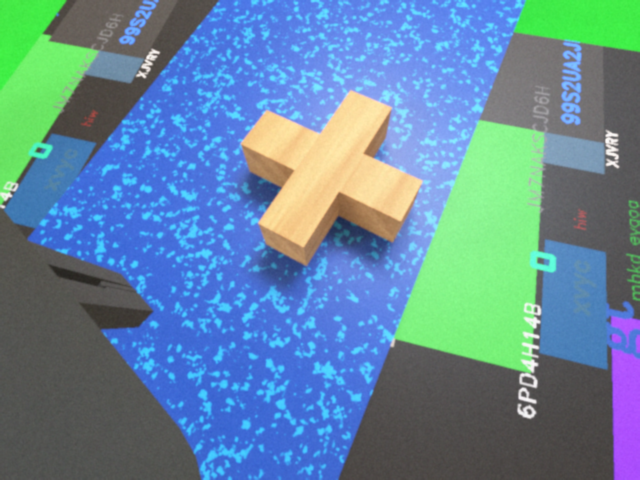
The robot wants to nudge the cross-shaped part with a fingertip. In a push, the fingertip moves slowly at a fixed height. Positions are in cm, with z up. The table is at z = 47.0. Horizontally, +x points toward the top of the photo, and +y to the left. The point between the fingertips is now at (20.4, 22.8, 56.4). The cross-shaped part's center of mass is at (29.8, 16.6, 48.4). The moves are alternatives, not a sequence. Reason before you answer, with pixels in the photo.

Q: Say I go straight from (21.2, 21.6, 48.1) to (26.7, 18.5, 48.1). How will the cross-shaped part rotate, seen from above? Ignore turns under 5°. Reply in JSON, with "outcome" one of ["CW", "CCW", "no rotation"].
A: Center of mass: (329, 175)
Path: (232, 326) to (296, 227)
The line of the push goes through the center of mass.
That leaves almost no lever to turn it.
Answer: {"outcome": "no rotation"}

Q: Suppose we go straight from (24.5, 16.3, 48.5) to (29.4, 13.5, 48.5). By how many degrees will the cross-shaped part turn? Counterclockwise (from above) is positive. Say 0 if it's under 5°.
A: Center of mass: (329, 175)
Path: (336, 262) to (383, 180)
Looking along the push, its line passes 2.9 cm right of the center of mass.
Pushing on the right turns it counterclockwise.
Answer: 29

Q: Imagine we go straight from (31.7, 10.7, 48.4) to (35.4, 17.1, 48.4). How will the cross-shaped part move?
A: Center of mass: (329, 175)
Path: (428, 147) to (321, 101)
Looking along the push, its line passes 4.6 cm right of the center of mass.
Pushing on the right turns it counterclockwise.
Answer: It slides, and turns counterclockwise by about 45° (seen from above).

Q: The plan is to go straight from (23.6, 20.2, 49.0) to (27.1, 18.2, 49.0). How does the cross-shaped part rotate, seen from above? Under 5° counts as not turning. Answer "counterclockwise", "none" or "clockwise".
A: Center of mass: (329, 175)
Path: (260, 276) to (301, 213)
The line of the push goes through the center of mass.
That leaves almost no lever to turn it.
Answer: none

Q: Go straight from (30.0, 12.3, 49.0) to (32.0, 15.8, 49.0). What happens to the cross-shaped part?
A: Center of mass: (329, 175)
Path: (406, 167) to (343, 138)
Looking along the push, its line passes 2.3 cm right of the center of mass.
Pushing on the right turns it counterclockwise.
Answer: It slides, and turns counterclockwise by about 20° (seen from above).
